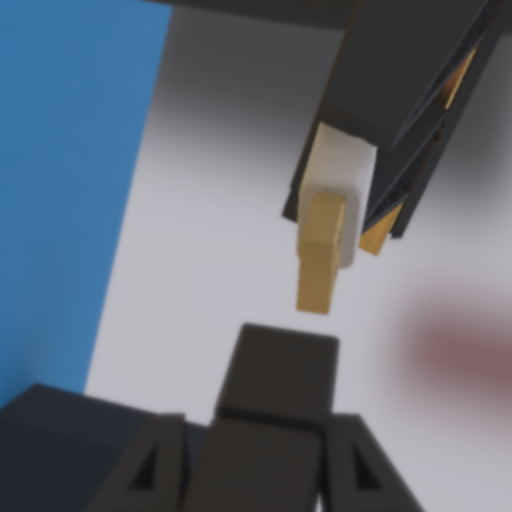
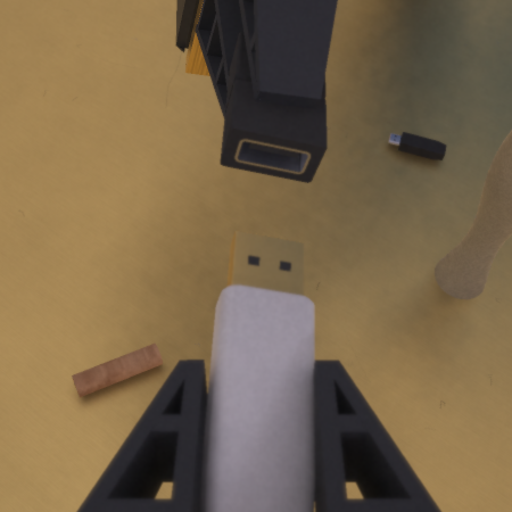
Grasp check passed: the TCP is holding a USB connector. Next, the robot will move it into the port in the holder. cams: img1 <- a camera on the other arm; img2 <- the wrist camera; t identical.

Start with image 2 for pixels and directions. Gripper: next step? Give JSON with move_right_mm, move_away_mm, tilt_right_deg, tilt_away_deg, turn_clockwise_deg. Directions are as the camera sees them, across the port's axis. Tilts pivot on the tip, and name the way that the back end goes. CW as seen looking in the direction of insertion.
{"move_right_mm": 0.3, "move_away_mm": 0.1, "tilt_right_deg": 0, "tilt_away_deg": 0, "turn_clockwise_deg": 0}

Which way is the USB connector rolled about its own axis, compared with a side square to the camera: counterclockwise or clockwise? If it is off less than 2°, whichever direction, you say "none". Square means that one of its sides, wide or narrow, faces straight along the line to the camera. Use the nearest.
clockwise

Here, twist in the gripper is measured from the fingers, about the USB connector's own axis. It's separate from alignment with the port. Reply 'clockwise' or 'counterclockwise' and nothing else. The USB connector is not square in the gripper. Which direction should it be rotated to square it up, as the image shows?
counterclockwise
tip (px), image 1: [314, 279]
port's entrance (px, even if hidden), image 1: [287, 387]
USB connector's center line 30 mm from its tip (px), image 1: [343, 162]
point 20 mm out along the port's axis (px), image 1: [314, 280]
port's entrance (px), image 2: [272, 156]
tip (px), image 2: [267, 243]
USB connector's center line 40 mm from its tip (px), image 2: [257, 479]
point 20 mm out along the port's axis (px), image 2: [269, 241]
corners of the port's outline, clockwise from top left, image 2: [242, 140], [309, 154], [301, 172], [236, 159]
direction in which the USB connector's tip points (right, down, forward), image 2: [0.04, -0.81, 0.58]
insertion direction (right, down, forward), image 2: [0.04, -0.81, 0.58]
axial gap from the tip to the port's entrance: 20.4 mm
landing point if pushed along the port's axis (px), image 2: [271, 156]
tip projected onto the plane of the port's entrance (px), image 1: [287, 389]
